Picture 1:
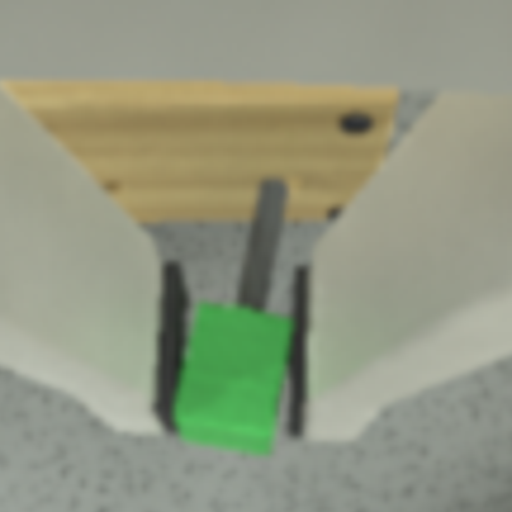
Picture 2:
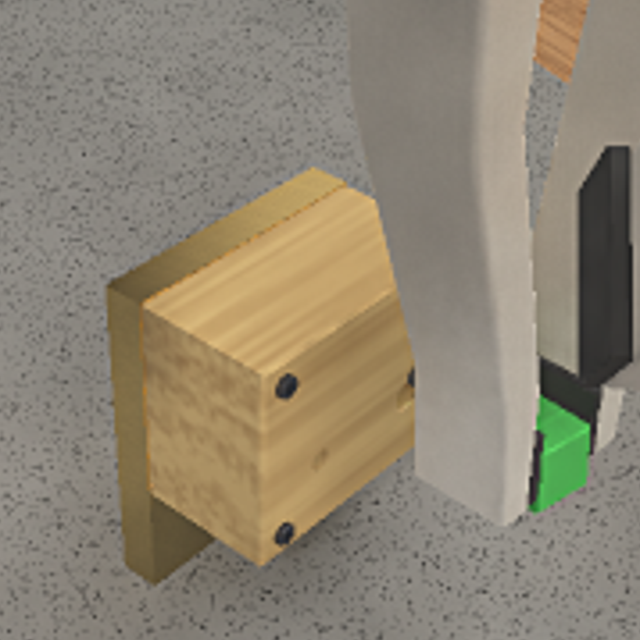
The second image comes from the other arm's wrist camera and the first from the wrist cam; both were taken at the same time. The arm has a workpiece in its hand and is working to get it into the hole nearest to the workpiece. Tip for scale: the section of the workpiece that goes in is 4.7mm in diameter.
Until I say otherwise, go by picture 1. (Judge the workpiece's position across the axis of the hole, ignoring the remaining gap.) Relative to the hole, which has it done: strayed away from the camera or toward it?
toward
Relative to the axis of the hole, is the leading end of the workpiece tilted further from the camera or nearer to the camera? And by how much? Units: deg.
5° further
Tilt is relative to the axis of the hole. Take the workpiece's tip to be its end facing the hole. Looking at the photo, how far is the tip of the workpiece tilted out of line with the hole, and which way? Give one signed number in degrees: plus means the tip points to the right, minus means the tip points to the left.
10°
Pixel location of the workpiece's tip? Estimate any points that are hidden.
(275, 183)
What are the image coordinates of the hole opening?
(283, 185)
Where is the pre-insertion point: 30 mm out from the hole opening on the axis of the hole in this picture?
(284, 369)
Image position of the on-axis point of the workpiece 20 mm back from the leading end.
(251, 303)
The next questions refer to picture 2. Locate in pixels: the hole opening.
(406, 394)
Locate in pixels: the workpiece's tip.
(415, 374)
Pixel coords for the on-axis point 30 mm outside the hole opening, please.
(528, 461)
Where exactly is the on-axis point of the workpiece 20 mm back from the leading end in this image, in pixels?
(485, 419)
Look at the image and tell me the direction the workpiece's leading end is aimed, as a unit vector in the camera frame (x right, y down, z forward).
[-0.62, -0.38, 0.69]
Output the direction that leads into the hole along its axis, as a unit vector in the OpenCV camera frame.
[-0.75, -0.38, 0.54]
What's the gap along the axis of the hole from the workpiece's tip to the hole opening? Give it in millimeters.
2.5 mm
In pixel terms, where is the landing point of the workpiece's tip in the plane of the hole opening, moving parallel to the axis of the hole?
(405, 369)
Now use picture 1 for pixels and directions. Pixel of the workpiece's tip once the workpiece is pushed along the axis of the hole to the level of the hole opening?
(275, 168)
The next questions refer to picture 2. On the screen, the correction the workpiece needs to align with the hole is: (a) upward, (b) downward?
(b) downward
